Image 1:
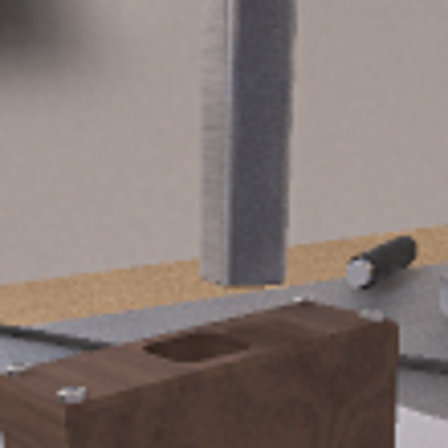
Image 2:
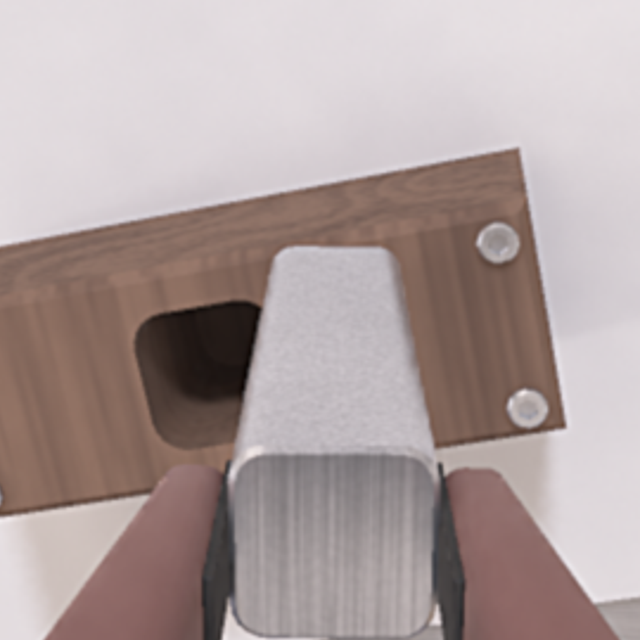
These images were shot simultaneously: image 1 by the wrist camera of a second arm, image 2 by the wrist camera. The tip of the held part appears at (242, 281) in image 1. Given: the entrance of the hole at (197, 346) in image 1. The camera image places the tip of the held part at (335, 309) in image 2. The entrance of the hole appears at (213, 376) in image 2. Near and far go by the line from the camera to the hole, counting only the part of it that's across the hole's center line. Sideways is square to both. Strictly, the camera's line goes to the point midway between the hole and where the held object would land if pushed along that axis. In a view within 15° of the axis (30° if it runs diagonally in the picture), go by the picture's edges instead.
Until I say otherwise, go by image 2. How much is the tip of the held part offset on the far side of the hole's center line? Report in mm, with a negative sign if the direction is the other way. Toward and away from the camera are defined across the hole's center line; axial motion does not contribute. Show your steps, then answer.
Image 2: tip at (335, 309), hole at (213, 376)
Image 1: tip at (242, 281), hole at (197, 346)
Let g be the gap along the axis, d the offset away from image 2's camera, and s the offset to the right in image 2
s ≈ 12.7 mm
In image 2 it looks -17.6 mm out along the axis: 0.35 g + 0.93 d - 0.07 s = -17.6
In image 1 it looks 16.2 mm out along the axis: 0.96 g - 0.26 d - 0.01 s = 16.2
Solving: g = 11.0 mm, d = -22.1 mm
So: -22.1
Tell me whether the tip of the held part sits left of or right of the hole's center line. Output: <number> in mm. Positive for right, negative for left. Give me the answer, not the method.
12.7
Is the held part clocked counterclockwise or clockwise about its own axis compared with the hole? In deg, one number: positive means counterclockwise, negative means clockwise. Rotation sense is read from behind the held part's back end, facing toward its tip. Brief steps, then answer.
Across its tip, its midline runs from (275, 308) to (395, 309)
Matched to the hole, that would run from (276, 320) to (394, 297)
So it's rolled about 12° clockwise
So: -12
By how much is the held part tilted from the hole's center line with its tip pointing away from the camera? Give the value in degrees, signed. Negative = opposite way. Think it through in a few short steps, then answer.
Tip at (335, 309)
50 mm back along its center line: (334, 414)
If it were straight, that would be at (295, 422)
The difference has a component of 23.5 px toward the camera
At about 8.08 px/mm, that's 23.5 / 8.08 = 2.9 mm
Its back end leans asin(2.9 / 50) = 3° that way, so its tip points away from the camera
So: 3
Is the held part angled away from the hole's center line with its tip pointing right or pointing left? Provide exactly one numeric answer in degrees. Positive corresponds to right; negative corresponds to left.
-4
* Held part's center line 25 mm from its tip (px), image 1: (245, 180)
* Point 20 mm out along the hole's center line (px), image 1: (190, 265)
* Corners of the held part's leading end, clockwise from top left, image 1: (199, 278), (257, 275), (287, 284), (226, 288)
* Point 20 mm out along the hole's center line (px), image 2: (189, 417)
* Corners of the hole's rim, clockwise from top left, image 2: (125, 319), (268, 293), (299, 432), (160, 455)
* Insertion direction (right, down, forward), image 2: [0.11, -0.29, 0.95]
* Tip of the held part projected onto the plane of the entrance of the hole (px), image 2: (341, 290)
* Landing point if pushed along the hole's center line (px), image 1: (244, 322)
